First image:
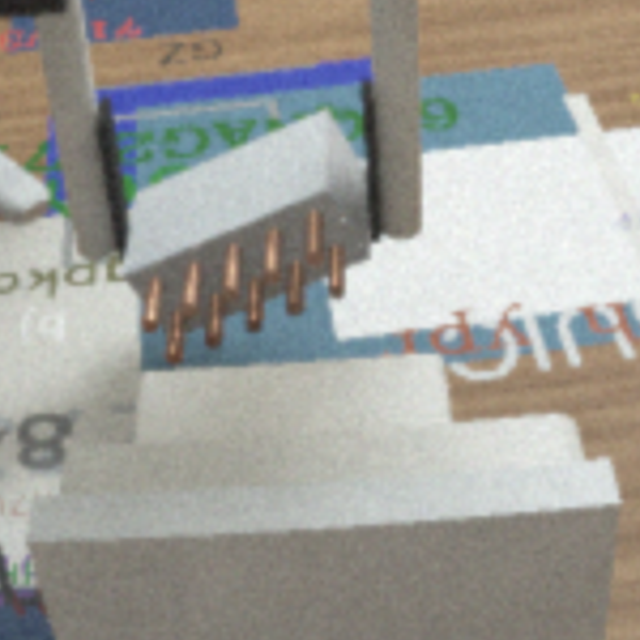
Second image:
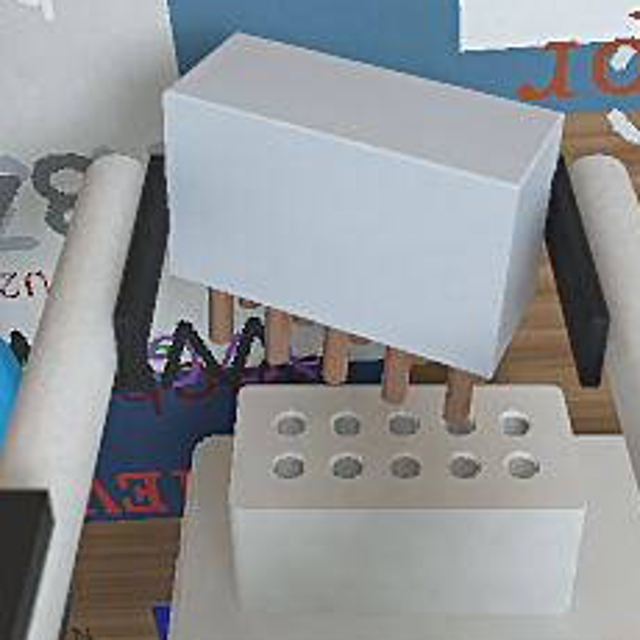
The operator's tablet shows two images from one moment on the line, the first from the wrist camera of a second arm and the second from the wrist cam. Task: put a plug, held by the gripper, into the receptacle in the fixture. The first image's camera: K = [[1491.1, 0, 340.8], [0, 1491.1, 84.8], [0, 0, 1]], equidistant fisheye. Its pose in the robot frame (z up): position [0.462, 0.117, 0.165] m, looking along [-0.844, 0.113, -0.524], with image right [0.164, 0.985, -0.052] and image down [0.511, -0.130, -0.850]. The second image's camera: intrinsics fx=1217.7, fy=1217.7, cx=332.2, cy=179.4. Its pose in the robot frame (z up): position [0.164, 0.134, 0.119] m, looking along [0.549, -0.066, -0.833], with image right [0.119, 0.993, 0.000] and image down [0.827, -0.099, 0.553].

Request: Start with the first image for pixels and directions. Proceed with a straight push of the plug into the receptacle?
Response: Not yet. Tilt the plug's rear end 2 deg left, pivoting on its leading end. Turn it 24 deg counterclockwise, as seen from its rear end. Shift the plug 8.5 mm right and 4.8 mm away from the camera. Then push it straight in.
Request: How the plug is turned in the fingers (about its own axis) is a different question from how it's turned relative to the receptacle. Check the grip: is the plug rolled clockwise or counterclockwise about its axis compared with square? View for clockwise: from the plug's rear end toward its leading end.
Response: clockwise
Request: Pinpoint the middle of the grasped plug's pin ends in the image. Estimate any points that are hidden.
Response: (242, 310)
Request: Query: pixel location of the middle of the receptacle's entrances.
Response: (295, 417)
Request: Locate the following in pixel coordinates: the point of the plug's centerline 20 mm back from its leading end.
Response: (247, 238)
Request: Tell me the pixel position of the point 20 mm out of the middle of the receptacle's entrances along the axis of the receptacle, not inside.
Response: (292, 336)
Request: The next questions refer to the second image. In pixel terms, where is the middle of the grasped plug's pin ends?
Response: (347, 356)
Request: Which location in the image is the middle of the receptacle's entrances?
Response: (404, 443)
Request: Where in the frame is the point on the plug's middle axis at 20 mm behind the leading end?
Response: (355, 227)
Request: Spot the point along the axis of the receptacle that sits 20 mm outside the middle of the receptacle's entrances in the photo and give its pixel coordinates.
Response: (409, 334)
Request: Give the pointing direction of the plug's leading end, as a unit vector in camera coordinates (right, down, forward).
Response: [-0.04, 0.83, 0.55]
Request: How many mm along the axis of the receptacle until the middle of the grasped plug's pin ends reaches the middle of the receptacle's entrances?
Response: 21.2 mm
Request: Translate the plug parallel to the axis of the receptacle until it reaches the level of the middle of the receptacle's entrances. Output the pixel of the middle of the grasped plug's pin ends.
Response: (346, 473)
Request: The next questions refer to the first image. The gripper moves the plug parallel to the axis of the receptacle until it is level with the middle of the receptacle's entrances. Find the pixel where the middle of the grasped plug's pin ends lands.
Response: (241, 396)
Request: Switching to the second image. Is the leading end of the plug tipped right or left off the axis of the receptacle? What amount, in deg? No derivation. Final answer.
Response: 2 deg left
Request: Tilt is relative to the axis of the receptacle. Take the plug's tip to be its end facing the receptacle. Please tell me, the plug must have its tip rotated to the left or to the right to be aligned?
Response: To the right.
